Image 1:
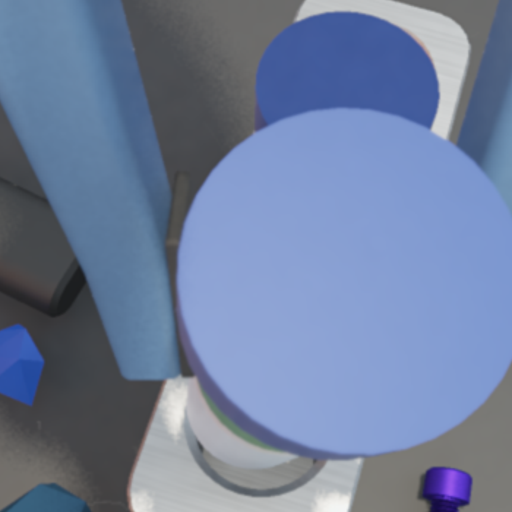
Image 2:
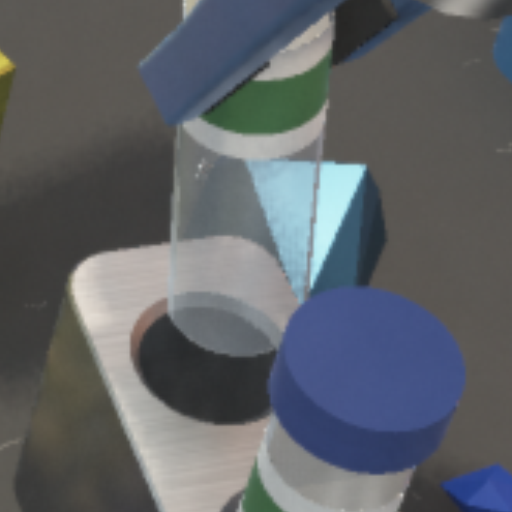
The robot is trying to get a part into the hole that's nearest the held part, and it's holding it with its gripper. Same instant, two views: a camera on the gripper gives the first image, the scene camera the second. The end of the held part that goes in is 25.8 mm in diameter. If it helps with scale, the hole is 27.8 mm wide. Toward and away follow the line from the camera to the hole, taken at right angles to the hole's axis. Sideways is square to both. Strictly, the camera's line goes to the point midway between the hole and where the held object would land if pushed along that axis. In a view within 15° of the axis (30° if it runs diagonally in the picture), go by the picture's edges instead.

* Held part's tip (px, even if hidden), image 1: [253, 400]
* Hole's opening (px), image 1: [261, 419]
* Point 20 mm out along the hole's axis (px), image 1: [264, 392]
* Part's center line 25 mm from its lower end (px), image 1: [267, 384]
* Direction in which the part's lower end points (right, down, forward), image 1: [-0.13, 0.22, 0.97]
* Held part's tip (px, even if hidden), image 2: [236, 308]
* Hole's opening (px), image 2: [213, 357]
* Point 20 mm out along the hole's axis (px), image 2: [235, 290]
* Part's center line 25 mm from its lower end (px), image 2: [243, 211]
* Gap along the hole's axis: 13.8 mm
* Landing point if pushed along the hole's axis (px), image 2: [221, 354]
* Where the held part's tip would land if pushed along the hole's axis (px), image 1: [252, 418]
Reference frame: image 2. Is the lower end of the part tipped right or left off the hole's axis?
Right
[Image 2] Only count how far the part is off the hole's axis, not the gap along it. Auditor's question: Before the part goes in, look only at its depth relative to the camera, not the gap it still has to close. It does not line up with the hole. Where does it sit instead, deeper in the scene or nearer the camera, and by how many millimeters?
Deeper in the scene, 1.4 mm
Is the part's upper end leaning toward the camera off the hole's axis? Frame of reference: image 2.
No
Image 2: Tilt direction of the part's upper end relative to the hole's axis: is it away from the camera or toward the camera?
Away
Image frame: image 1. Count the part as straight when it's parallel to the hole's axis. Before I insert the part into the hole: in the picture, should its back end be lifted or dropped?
Lifted
